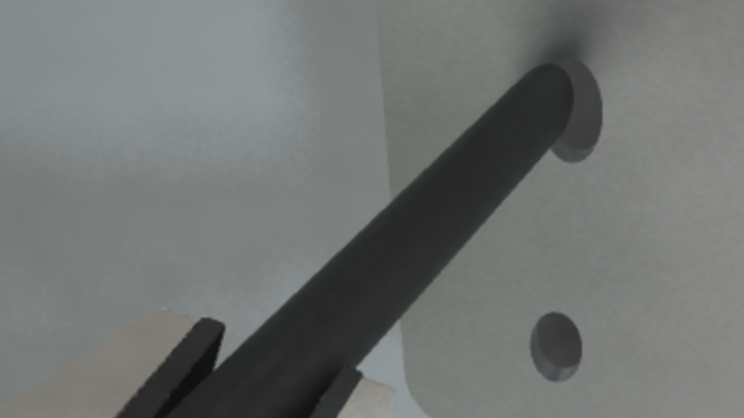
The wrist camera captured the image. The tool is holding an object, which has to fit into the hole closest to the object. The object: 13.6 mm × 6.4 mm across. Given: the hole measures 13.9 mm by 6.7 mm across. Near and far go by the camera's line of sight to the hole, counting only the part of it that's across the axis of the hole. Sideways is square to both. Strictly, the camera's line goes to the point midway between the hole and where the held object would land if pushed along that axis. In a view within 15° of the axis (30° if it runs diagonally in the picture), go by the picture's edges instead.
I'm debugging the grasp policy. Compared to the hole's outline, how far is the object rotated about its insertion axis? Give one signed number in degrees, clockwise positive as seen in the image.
18°
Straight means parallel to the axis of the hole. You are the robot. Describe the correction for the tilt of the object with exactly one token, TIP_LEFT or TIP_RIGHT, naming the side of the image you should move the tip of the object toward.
TIP_LEFT
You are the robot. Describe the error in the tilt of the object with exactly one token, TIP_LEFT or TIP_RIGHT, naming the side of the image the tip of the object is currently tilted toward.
TIP_RIGHT
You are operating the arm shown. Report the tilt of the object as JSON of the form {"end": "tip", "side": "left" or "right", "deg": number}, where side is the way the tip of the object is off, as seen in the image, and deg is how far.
{"end": "tip", "side": "right", "deg": 6}
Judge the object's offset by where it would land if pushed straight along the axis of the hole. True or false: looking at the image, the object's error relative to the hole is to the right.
False
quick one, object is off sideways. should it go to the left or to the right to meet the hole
to the right
